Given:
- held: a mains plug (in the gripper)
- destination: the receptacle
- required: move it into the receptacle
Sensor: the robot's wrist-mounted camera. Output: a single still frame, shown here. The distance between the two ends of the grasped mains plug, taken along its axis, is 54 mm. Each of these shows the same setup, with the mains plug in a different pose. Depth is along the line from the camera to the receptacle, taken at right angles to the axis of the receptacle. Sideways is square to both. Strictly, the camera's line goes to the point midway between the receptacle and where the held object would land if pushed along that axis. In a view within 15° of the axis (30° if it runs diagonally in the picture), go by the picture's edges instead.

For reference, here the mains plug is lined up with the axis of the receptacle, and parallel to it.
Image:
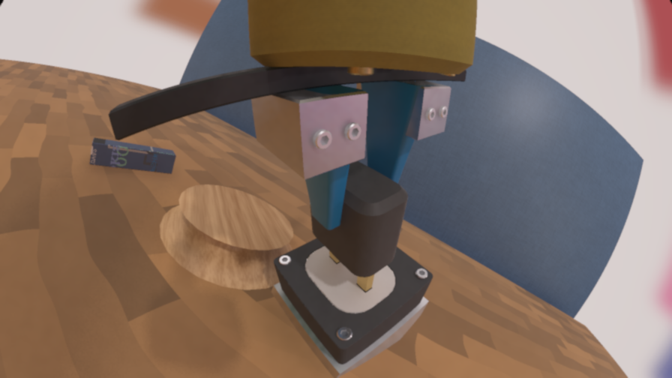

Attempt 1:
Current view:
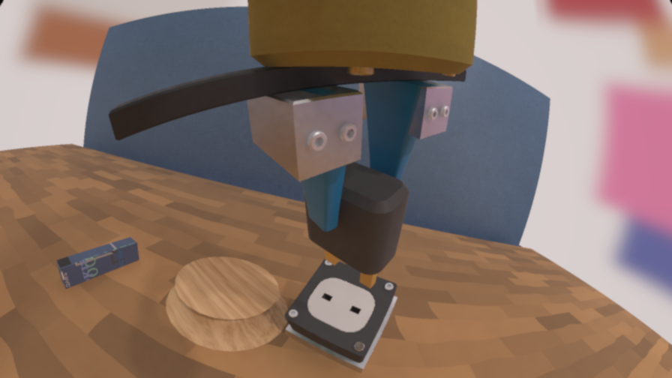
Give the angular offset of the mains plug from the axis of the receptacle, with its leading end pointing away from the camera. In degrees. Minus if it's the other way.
-4.9

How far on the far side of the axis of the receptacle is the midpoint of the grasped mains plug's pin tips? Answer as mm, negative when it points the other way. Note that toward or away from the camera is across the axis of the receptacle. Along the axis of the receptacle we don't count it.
-6.8

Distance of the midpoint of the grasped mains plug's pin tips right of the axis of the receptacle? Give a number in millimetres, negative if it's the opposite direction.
5.3
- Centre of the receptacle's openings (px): (341, 303)
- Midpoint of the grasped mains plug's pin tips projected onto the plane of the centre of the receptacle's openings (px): (349, 312)
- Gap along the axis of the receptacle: 53.4 mm

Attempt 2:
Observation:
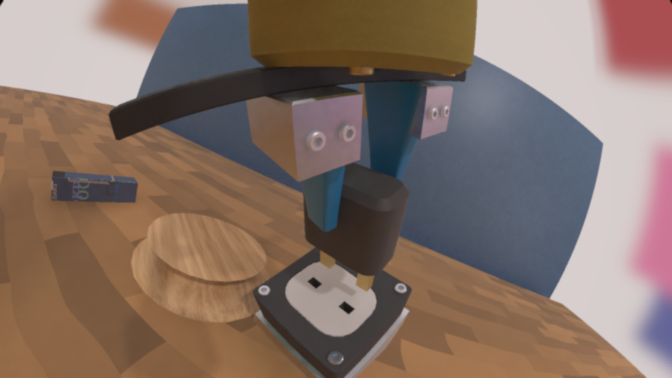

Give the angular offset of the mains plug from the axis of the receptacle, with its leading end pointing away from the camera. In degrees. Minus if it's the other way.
-1.8

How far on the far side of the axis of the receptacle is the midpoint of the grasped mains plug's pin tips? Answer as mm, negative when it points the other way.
6.0

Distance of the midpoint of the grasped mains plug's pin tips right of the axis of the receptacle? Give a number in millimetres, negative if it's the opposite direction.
7.0
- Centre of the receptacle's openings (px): (329, 294)
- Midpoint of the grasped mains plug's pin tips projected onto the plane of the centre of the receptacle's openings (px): (344, 285)
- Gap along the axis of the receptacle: 9.3 mm

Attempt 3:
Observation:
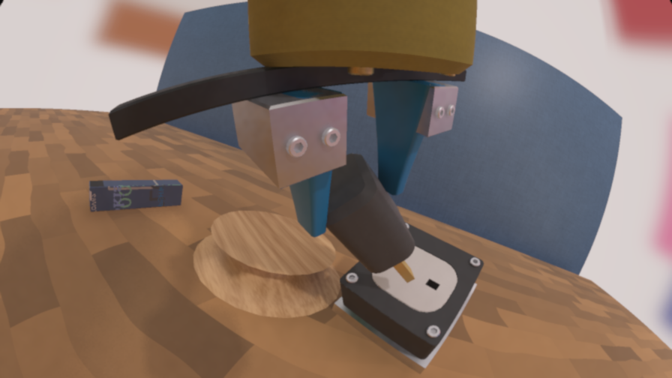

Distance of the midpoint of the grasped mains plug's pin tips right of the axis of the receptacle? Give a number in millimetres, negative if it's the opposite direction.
-7.9
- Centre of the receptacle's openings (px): (415, 274)
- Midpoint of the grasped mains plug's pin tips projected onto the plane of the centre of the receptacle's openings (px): (400, 274)
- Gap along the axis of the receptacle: 12.7 mm

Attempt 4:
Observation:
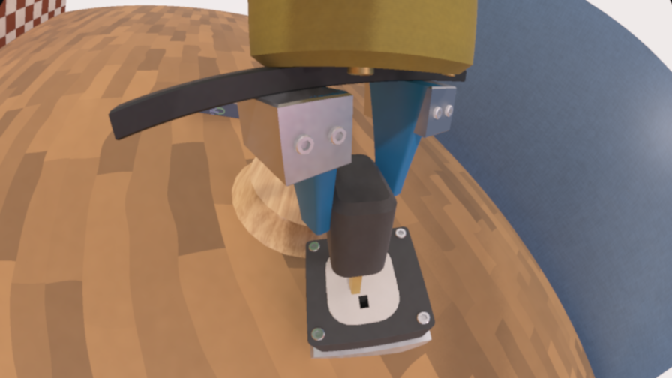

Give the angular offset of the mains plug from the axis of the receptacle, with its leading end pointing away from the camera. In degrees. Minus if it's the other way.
-10.6

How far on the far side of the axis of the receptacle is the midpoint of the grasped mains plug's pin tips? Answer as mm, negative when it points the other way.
4.5

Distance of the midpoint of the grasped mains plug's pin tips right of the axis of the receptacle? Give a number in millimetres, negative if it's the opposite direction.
-4.2
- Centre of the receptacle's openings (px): (360, 281)
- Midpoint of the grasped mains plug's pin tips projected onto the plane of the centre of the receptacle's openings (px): (351, 275)
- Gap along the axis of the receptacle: 5.3 mm

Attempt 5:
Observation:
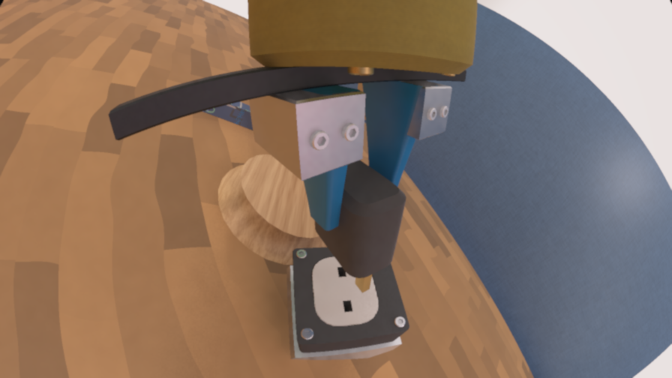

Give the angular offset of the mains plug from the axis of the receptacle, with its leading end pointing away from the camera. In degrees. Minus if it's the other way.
-5.9

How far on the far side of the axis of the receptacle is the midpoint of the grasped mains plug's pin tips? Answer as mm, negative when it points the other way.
0.1

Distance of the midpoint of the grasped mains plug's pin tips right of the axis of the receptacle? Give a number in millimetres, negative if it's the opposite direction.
0.2
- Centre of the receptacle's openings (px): (344, 288)
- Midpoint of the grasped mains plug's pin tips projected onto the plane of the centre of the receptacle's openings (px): (344, 288)
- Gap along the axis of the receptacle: 20.1 mm
